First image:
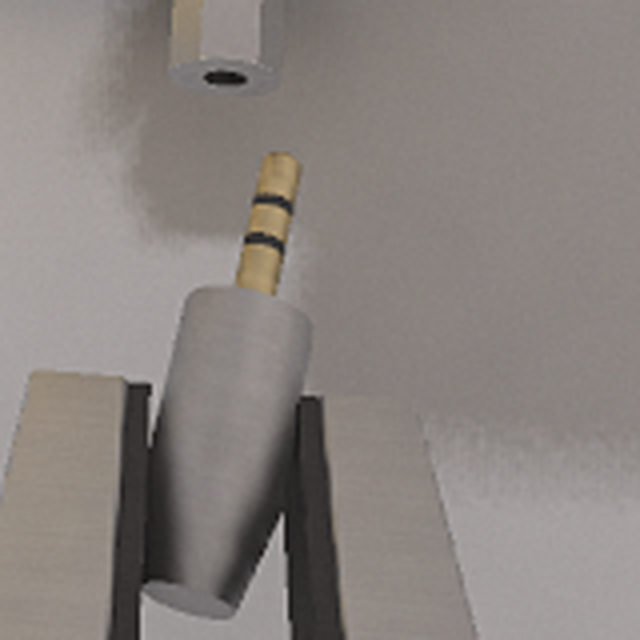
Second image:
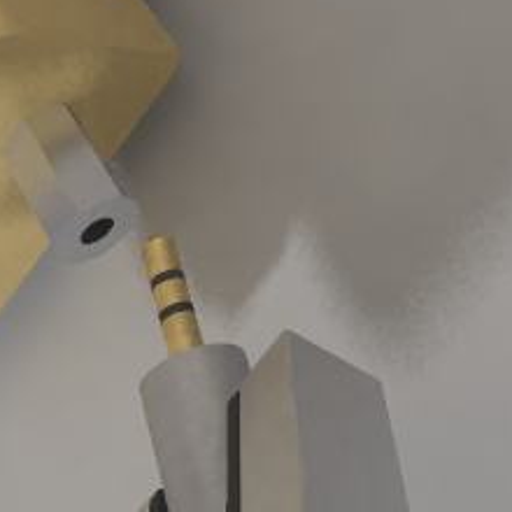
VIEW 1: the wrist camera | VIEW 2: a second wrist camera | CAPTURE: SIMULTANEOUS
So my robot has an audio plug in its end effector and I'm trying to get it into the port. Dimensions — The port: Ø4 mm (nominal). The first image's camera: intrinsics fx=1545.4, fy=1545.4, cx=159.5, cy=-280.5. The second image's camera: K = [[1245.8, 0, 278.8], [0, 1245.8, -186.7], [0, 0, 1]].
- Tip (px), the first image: (283, 158)
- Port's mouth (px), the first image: (225, 78)
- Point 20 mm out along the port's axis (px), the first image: (213, 319)
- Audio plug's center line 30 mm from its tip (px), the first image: (203, 530)
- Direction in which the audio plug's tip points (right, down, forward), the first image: [0.24, -0.70, 0.67]
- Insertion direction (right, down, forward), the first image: [0.07, -0.84, 0.53]
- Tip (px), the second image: (156, 241)
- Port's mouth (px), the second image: (96, 230)
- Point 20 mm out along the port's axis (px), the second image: (192, 390)
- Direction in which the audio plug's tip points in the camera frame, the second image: [-0.31, -0.65, 0.70]
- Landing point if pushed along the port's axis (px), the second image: (126, 194)
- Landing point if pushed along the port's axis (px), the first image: (285, 84)
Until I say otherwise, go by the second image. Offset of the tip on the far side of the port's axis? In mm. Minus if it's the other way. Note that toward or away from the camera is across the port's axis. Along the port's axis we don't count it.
-2.8
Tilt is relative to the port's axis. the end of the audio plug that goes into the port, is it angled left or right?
right
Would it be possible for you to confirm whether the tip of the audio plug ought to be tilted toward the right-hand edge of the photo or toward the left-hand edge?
It ought to be tilted toward the left-hand edge.
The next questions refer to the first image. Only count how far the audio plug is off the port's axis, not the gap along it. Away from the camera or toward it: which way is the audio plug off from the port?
away
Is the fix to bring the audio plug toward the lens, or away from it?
Toward the lens, 0.8 mm.
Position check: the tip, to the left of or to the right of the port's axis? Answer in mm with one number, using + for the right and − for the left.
+5.2
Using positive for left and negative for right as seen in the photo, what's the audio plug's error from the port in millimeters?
-5.2 mm
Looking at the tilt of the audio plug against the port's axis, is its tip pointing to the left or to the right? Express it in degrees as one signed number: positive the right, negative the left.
+10
